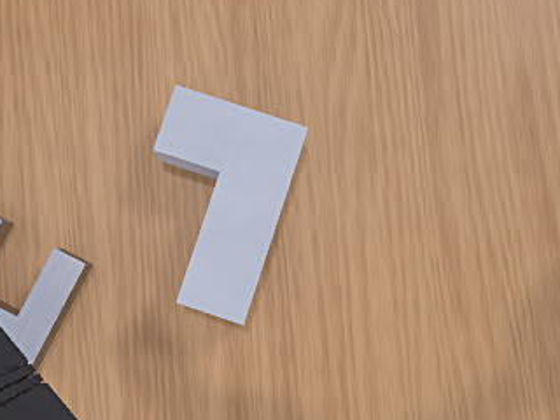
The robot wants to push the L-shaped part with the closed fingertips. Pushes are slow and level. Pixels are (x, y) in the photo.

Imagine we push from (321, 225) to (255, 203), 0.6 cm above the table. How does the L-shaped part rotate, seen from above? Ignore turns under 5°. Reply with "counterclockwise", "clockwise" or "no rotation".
no rotation
